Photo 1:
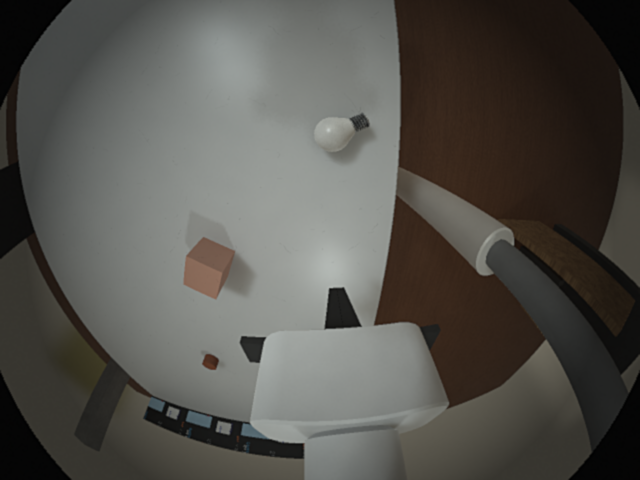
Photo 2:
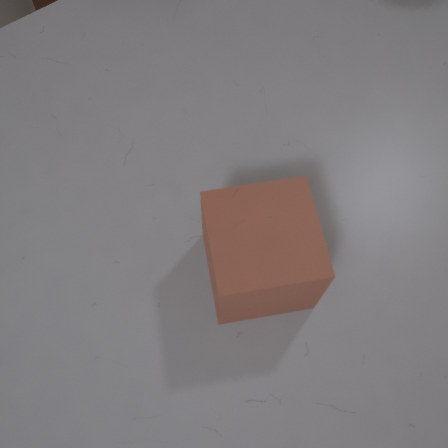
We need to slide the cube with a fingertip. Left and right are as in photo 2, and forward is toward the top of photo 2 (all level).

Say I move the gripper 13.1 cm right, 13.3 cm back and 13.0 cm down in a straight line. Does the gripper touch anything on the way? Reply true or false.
true
